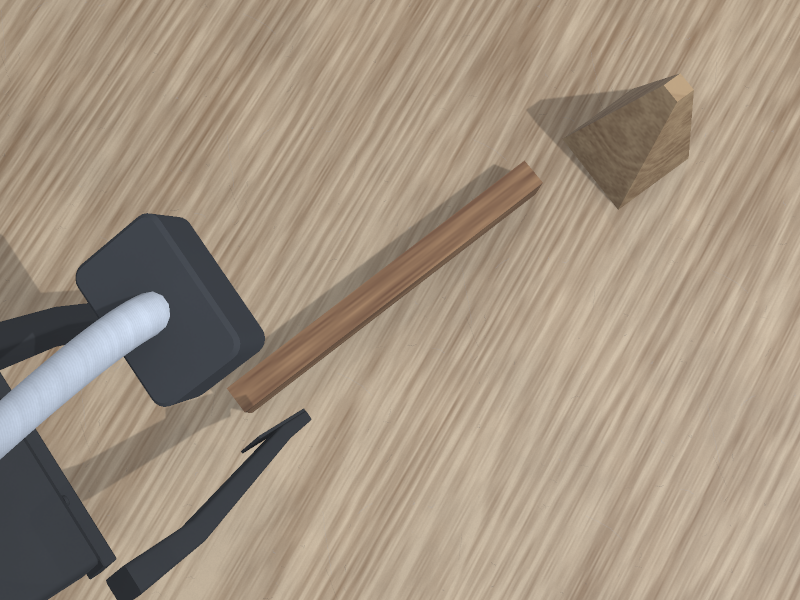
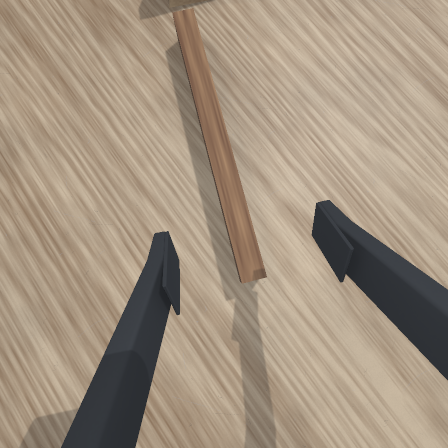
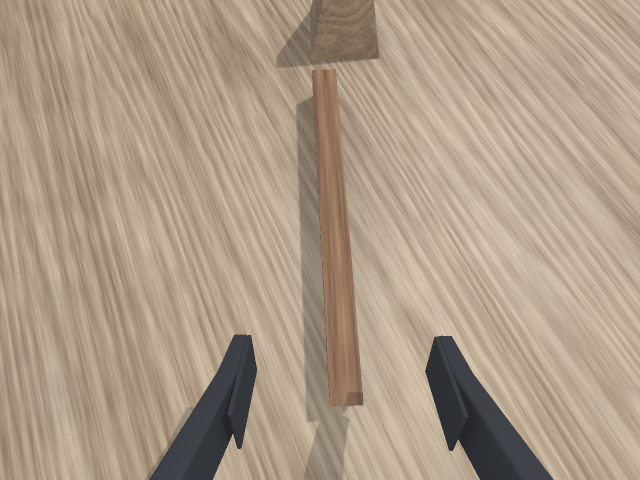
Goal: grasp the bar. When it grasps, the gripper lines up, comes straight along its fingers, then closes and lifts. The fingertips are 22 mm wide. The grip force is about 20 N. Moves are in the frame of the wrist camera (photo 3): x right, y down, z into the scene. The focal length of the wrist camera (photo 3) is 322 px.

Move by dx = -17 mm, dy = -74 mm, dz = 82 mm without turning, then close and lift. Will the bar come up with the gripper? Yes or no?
Yes
